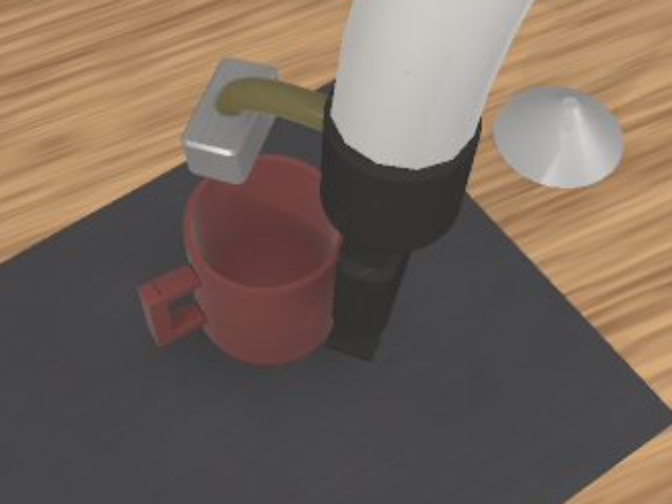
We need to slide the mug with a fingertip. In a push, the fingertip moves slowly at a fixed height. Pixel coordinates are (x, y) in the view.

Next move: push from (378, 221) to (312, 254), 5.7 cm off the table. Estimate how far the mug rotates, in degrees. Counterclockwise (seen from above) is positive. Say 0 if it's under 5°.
-19

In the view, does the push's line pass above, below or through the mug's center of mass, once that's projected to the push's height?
Below it

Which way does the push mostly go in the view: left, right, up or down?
left
